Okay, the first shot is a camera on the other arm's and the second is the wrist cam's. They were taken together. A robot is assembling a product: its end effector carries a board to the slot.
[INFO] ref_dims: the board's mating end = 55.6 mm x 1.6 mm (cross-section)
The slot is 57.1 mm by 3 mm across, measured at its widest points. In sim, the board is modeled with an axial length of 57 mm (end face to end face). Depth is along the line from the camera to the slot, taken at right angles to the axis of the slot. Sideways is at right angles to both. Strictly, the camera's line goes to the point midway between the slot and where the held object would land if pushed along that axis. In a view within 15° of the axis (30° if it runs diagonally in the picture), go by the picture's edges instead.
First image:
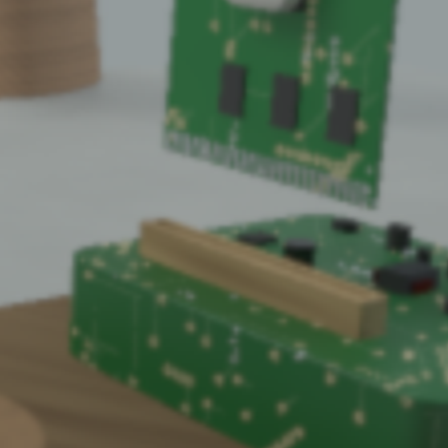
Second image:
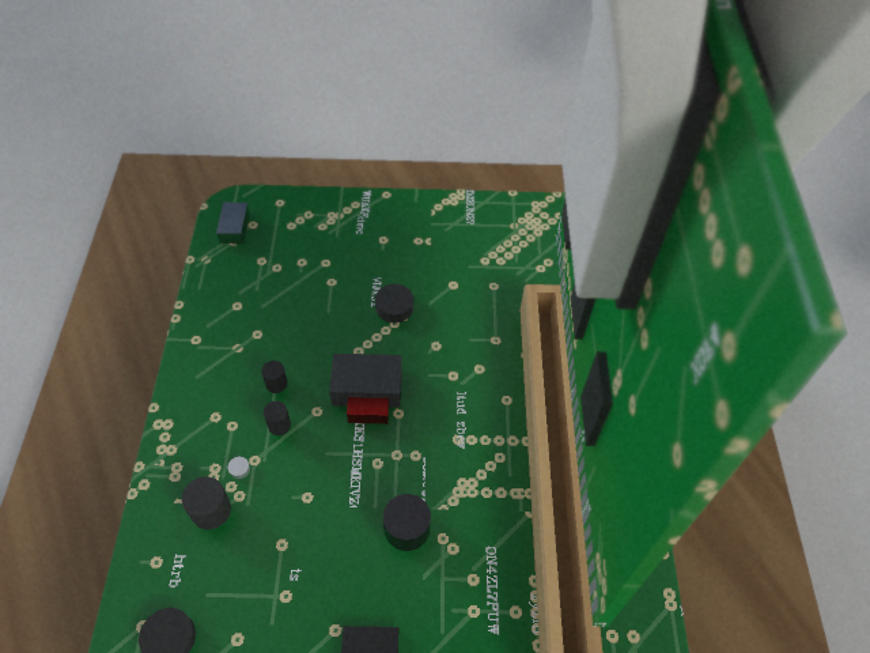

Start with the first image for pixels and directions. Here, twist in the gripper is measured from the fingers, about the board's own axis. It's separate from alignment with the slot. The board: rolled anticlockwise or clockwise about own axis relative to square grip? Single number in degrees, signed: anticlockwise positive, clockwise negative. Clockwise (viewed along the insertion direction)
0

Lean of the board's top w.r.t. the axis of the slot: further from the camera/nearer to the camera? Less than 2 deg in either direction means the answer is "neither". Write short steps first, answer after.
If it were straight, the board would be seen about 78° from end-on
It's seen about 78° from end-on
Its top leans 78 - 78 = 0°
Final answer: neither

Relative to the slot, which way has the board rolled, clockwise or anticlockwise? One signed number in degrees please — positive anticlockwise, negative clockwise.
0

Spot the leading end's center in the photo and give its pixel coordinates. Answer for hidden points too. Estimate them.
(261, 176)

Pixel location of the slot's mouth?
(254, 255)

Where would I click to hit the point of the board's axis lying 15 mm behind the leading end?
(268, 95)

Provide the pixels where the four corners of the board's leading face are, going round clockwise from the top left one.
(164, 149), (171, 149), (373, 208), (367, 209)

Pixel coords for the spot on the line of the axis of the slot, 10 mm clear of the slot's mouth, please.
(259, 202)

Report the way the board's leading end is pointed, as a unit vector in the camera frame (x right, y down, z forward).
[-0.09, 0.96, 0.26]

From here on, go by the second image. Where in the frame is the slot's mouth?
(559, 451)

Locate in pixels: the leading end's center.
(577, 400)

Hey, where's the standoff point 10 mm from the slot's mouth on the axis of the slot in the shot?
(570, 418)

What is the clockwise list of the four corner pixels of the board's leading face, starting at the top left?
(555, 239), (566, 239), (606, 619), (591, 619)

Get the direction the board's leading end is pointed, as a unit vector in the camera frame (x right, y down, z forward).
[-0.02, 0.57, 0.82]

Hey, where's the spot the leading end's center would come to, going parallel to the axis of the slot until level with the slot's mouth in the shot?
(559, 451)

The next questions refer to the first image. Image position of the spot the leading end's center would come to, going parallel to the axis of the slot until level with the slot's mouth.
(254, 255)

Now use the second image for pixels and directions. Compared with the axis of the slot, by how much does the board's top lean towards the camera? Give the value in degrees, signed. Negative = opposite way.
0
